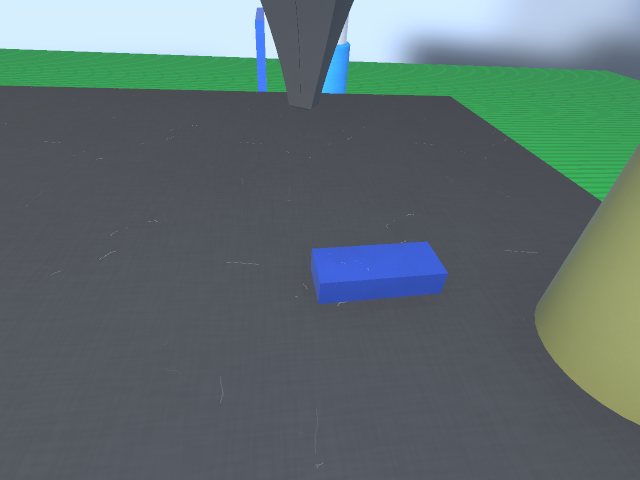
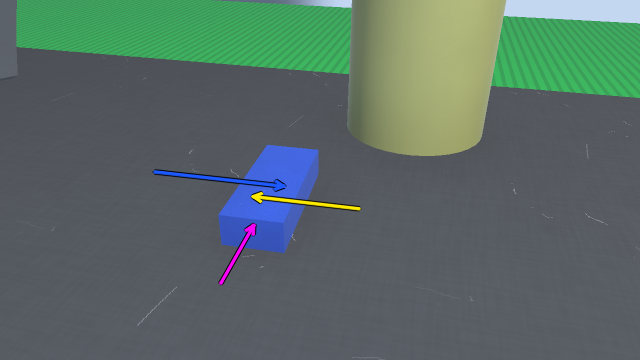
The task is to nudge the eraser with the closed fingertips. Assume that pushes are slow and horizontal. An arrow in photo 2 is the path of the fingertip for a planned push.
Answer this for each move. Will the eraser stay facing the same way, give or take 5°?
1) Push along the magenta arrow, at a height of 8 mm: Yes
